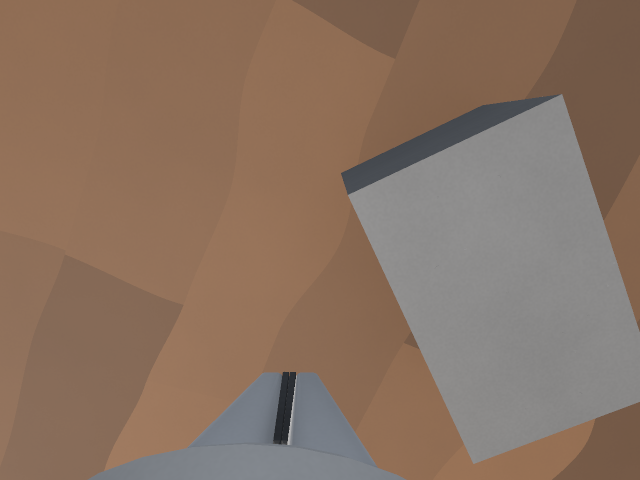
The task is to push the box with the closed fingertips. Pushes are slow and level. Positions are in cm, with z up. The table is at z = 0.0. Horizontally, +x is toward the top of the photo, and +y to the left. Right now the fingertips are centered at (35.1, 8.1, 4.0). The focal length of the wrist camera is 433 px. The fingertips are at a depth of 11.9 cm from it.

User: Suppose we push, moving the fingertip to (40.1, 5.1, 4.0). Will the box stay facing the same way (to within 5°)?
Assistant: No
